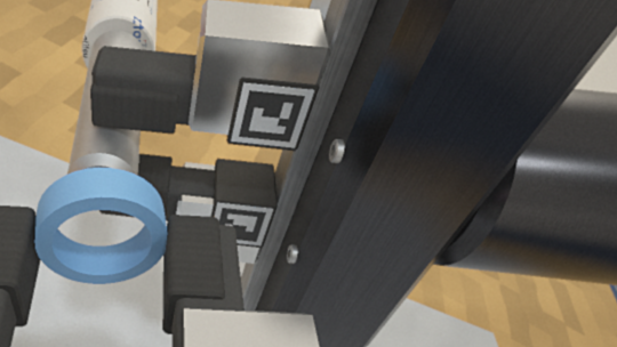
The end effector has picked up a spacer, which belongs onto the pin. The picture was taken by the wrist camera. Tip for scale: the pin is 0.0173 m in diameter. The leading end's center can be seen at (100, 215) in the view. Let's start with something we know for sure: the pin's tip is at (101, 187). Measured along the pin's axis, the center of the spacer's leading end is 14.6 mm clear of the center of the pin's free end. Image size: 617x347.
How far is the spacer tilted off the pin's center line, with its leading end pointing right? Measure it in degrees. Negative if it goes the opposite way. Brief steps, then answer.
Leading end at (100, 215)
10 mm back along its center line: (102, 250)
If it were straight, that would be at (96, 250)
The difference has a component of 6.1 px right
At about 4.92 px/mm, that's 6.1 / 4.92 = 1.2 mm
Its back end leans asin(1.2 / 10) = 7° that way, so its leading end points left
Final answer: -7
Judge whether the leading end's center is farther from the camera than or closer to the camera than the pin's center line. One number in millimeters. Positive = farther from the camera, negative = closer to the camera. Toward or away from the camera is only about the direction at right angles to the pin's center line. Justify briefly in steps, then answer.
Leading end at (100, 215), pin at (101, 187)
Gap along the axis ≈ 14.6 mm
Pushed straight on, it lands at (106, 171)
Its miss has a component of 16.5 px closer to the camera
Scale that way ≈ 3.17 px/mm
Offset = 16.5 / 3.17 = 5.2 mm
Final answer: -5.2
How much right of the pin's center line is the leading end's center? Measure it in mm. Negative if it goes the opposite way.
0.7
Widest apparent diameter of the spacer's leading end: 127 px
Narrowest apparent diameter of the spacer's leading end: 88 px
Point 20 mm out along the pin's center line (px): (93, 249)
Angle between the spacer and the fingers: 7°
